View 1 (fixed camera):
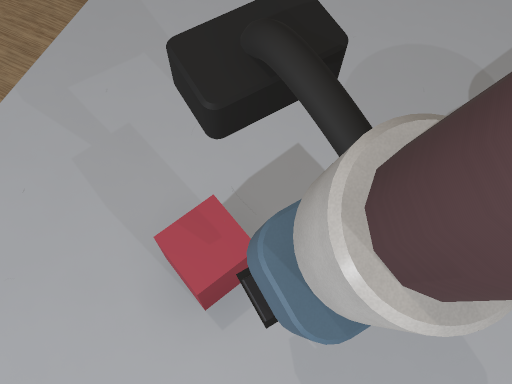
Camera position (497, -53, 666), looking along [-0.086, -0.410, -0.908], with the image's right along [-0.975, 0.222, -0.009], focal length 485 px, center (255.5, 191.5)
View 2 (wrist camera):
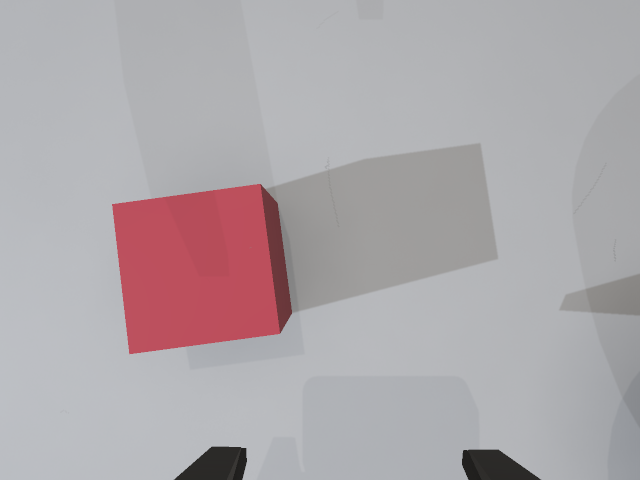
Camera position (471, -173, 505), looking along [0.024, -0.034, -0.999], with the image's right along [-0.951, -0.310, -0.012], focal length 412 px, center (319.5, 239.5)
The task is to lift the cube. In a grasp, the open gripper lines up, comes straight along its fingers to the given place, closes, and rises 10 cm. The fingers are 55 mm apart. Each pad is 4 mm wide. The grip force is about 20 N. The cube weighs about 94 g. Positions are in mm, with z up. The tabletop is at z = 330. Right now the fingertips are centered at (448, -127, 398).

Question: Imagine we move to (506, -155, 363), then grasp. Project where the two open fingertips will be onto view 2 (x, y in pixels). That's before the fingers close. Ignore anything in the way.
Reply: (131, 271) and (290, 272)

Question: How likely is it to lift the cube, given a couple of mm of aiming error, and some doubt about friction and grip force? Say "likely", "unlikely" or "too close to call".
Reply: likely

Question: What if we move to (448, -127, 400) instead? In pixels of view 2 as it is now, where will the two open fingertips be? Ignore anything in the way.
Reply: (245, 458) and (465, 461)

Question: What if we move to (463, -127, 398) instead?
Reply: (190, 435) and (404, 437)

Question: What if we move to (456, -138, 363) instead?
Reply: (254, 364) and (415, 365)

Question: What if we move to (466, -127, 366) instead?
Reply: (212, 391) and (377, 392)
